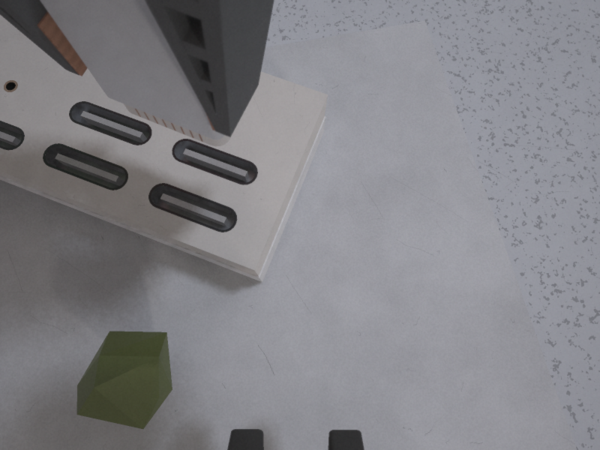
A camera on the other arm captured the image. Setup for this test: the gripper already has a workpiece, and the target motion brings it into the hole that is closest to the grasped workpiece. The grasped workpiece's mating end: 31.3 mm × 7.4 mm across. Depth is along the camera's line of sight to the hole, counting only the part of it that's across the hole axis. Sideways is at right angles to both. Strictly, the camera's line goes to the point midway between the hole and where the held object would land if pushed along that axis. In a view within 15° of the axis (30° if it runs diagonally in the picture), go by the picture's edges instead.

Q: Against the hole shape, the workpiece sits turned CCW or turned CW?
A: CW

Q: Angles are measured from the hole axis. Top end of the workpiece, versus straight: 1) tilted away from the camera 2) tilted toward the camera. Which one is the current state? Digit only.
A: 1

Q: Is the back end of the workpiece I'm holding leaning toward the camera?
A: No.

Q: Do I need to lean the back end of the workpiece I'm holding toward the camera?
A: Yes.

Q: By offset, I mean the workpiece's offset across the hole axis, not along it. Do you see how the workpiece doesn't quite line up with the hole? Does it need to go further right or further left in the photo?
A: It needs to go further right.

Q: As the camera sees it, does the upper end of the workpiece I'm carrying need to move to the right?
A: No

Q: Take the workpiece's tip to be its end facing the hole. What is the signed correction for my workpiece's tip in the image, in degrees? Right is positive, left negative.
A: 2.2°

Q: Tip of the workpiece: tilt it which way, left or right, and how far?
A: 2.2° to the right

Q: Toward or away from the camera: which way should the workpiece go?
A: Away from the camera
